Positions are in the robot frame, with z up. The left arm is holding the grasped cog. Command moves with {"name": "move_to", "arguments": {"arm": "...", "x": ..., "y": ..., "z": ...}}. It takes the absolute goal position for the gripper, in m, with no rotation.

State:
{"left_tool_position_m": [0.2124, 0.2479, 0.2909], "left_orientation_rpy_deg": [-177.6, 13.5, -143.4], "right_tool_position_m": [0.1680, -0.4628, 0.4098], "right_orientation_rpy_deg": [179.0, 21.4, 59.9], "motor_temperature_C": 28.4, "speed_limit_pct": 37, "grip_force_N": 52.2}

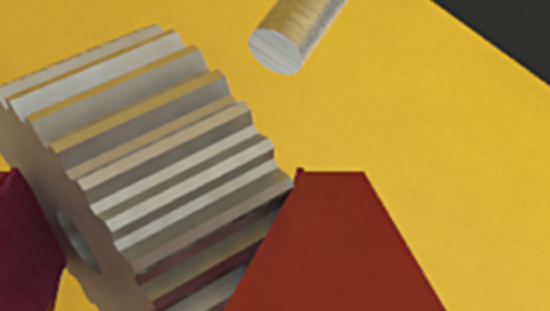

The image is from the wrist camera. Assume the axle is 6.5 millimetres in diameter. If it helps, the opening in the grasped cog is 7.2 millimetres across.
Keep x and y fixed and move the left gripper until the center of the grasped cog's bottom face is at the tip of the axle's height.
{"name": "move_to", "arguments": {"arm": "left", "x": 0.2124, "y": 0.2479, "z": 0.2730}}

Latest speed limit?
37%
